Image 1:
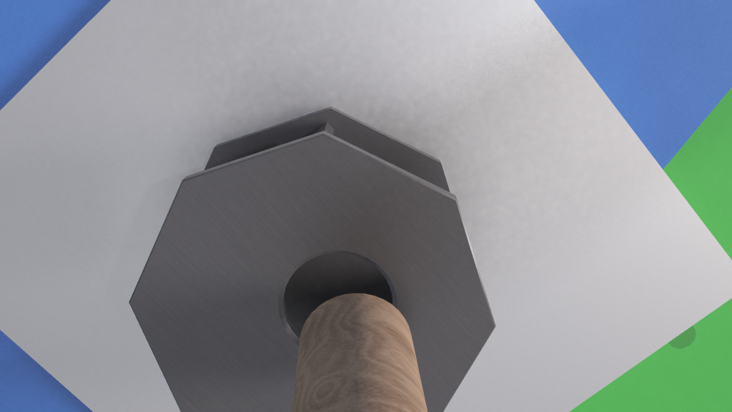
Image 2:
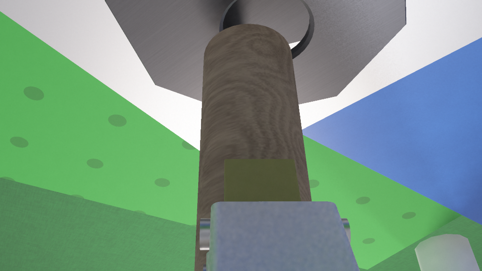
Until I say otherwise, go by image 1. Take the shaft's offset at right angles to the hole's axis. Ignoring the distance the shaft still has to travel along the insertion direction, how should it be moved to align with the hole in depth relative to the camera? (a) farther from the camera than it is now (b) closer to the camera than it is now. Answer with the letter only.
b
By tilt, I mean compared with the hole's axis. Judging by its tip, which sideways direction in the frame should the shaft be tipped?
Right
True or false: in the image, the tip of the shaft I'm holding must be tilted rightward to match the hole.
True
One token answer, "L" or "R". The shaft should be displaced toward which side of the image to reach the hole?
L
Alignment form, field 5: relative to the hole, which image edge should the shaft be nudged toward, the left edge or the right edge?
Left edge
